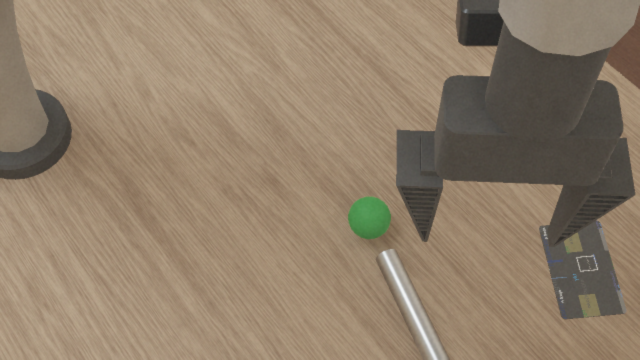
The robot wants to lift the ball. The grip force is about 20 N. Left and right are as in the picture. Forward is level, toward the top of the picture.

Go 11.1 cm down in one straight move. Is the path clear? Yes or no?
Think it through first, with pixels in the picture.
Path of the gripper's tip: [487, 235] to [464, 302]
Height above the table: 16.5 cm to 5.5 cm
Nothing is in the way.
Answer: Yes
